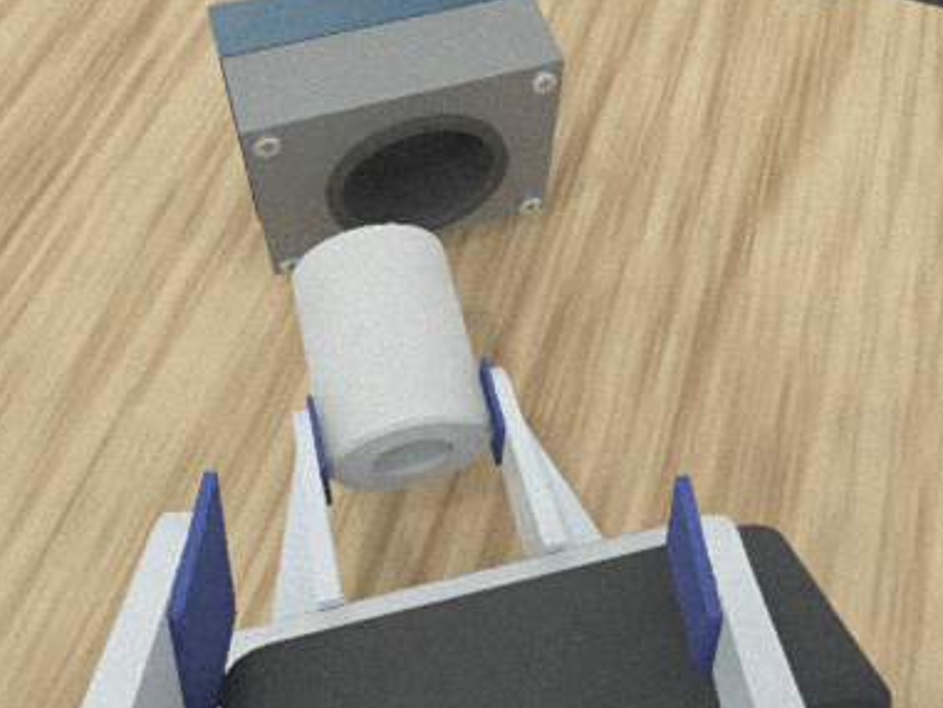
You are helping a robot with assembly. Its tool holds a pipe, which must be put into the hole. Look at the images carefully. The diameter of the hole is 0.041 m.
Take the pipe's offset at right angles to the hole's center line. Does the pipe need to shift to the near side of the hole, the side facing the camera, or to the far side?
far
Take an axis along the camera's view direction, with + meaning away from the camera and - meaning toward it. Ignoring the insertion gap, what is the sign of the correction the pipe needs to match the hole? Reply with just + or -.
+
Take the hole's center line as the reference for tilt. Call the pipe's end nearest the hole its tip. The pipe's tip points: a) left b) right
b
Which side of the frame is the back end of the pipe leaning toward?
Left
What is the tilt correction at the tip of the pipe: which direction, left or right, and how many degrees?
Left, 3.4°
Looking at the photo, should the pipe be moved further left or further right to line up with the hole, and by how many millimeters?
Further right, 18.7 mm
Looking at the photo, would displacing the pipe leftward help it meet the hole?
No
